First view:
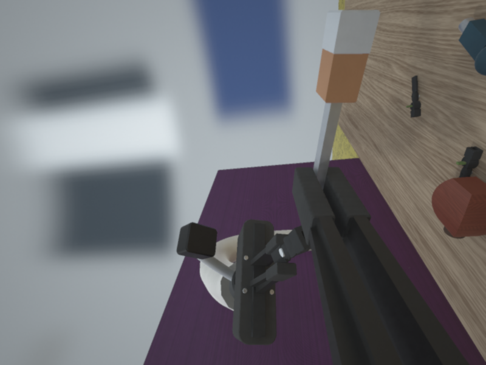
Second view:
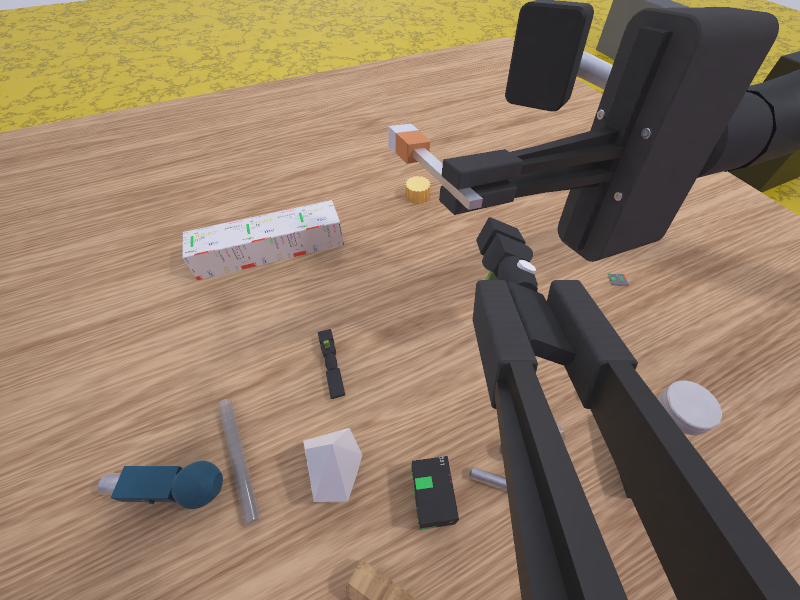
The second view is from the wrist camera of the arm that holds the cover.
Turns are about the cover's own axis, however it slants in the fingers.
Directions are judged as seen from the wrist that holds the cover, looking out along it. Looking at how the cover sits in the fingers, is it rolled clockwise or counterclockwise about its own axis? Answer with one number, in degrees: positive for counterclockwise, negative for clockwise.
-23
